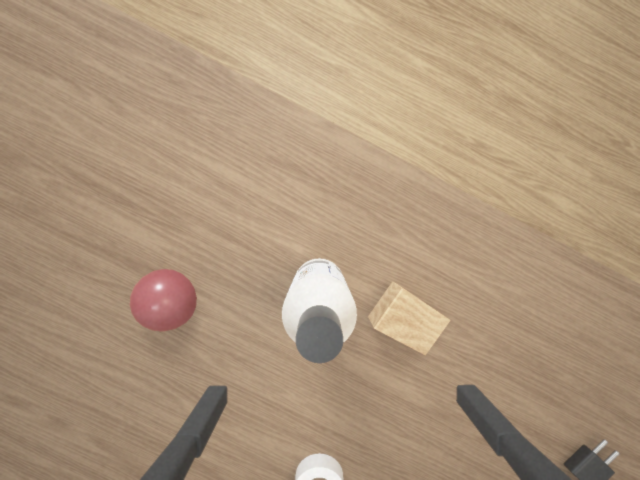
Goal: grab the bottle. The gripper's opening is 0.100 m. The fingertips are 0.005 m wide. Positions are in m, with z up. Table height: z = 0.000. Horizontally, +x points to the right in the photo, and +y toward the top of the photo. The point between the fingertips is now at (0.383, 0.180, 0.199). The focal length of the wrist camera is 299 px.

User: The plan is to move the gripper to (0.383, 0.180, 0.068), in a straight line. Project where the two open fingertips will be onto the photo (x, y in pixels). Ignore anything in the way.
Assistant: (273, 307) and (387, 307)

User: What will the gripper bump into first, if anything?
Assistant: Nothing
